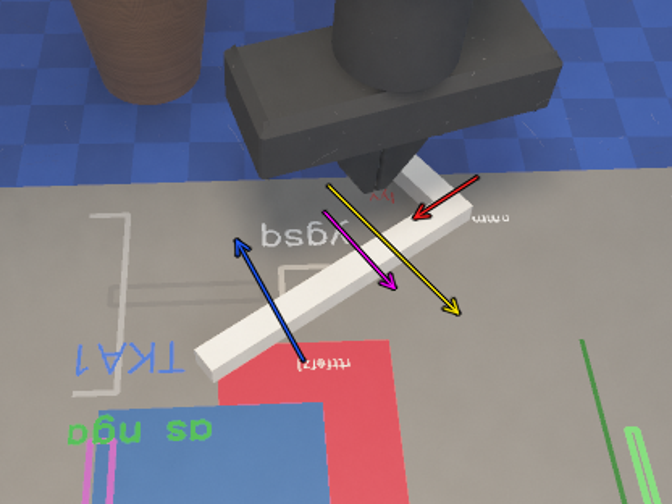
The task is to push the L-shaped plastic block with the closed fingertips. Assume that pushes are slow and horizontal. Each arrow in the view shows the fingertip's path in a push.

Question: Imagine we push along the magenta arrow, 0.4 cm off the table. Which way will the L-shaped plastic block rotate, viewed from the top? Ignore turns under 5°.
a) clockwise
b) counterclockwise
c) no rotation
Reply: a
